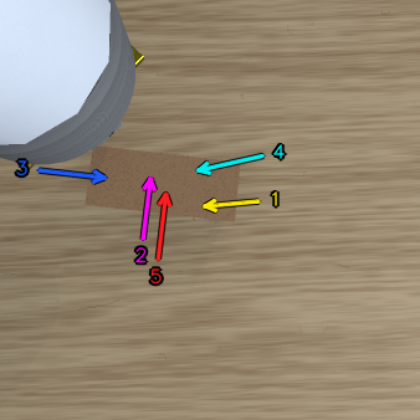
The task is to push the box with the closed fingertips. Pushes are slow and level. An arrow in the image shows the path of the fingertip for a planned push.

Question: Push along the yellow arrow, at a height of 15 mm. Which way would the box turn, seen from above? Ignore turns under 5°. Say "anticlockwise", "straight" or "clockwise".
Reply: clockwise
